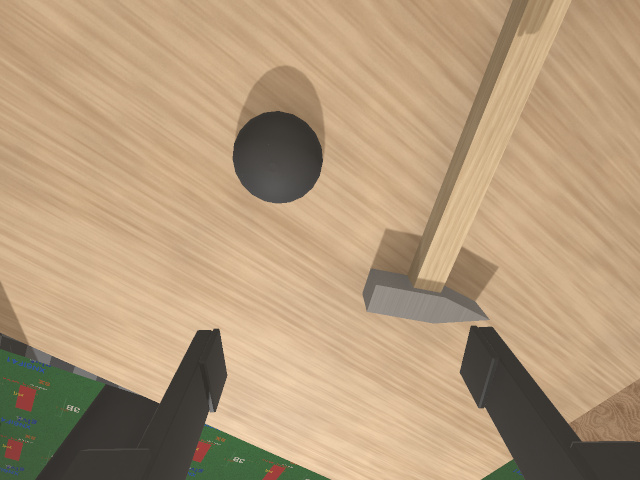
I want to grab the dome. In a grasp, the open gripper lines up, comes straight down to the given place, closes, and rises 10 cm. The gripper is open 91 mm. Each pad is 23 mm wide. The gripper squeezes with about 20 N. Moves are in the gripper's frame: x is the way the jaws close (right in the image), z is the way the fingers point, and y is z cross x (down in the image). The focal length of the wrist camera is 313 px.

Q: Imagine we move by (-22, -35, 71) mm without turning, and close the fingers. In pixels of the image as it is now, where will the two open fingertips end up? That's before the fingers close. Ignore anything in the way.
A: (209, 205) and (377, 204)

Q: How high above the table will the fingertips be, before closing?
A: 21 mm

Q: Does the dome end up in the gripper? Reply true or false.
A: false

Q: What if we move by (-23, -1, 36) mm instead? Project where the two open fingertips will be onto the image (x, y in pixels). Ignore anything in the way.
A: (195, 296) and (384, 294)

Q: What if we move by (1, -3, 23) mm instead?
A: (240, 308) and (446, 306)

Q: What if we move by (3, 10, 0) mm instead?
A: (234, 372) and (467, 369)

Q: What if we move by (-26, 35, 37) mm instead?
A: (202, 352) and (374, 350)

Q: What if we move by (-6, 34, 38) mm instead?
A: (239, 350) and (410, 347)

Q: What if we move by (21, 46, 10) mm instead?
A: (288, 411) and (481, 408)
